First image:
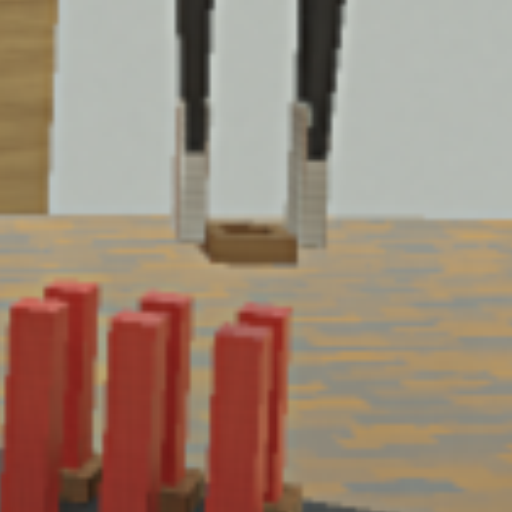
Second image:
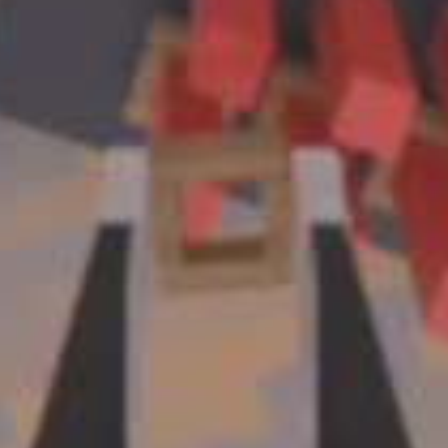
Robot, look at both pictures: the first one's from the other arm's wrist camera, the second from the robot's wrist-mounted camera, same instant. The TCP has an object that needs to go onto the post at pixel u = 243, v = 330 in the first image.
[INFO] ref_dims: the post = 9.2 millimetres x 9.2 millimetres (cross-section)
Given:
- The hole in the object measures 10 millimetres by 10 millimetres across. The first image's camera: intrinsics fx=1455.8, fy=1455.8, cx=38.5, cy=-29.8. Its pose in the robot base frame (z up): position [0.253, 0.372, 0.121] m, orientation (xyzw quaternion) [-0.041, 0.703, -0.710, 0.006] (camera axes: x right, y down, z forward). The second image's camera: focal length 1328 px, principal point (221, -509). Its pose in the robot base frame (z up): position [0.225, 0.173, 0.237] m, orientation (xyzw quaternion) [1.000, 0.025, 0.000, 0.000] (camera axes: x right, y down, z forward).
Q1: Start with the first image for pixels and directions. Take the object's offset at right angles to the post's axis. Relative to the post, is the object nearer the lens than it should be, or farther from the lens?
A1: Farther
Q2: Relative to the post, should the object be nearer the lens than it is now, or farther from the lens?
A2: Nearer
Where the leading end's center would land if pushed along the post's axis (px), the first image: (242, 317)
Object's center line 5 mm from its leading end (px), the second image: (221, 219)
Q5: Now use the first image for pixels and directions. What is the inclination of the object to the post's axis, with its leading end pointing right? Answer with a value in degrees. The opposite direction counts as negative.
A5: 0
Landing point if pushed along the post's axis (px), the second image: (221, 152)
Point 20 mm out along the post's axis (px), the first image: (248, 224)
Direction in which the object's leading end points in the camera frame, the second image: [0.00, 0.00, 1.00]
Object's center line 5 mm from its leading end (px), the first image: (246, 231)
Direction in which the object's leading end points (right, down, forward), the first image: [-0.05, 1.00, -0.01]
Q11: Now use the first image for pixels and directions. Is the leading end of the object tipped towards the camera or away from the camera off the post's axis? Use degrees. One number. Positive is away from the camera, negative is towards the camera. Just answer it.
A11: 0
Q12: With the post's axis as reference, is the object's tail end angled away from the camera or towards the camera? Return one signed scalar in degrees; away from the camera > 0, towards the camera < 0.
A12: 0
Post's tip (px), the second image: (231, 66)
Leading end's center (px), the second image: (221, 198)
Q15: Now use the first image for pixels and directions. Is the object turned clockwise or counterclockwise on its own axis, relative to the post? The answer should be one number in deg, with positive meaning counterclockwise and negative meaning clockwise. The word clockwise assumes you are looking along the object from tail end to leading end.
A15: 24
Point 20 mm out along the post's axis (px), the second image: (232, 139)
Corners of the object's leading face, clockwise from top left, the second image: (151, 137), (282, 126), (292, 259), (161, 269)
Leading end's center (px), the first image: (245, 257)
